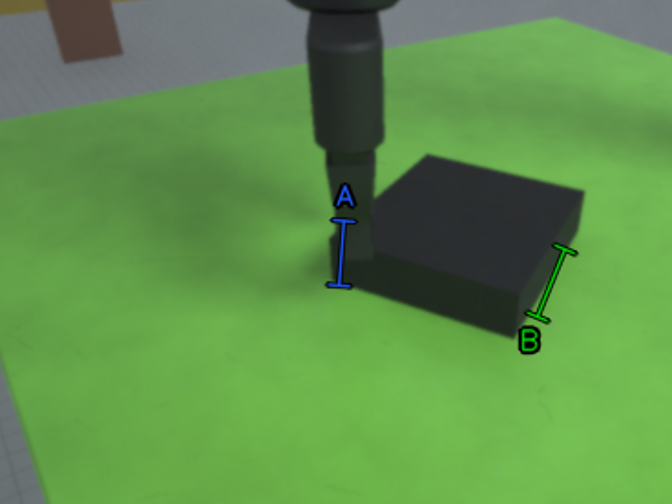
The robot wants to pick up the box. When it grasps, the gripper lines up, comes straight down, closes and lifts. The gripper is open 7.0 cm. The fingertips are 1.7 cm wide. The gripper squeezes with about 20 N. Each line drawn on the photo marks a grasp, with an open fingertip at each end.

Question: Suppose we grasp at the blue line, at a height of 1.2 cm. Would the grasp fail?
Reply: Yes.
